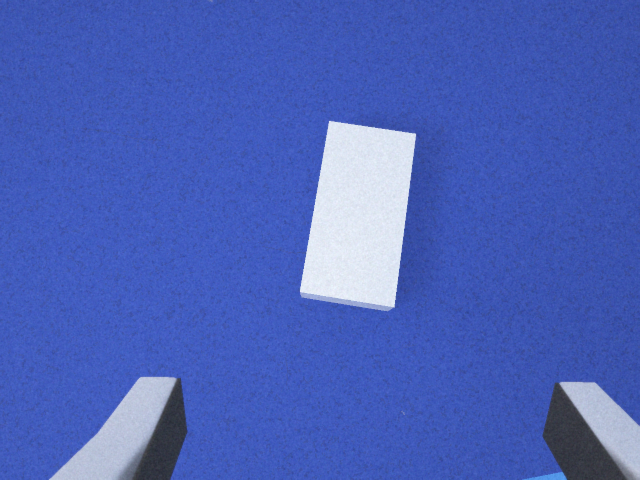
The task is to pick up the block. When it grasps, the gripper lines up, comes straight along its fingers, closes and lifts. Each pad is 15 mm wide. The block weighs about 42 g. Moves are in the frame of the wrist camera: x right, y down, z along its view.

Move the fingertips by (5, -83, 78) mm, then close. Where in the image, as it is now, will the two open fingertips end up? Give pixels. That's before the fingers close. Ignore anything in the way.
(255, 113) and (461, 116)

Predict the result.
The fingers miss it, and close on air.
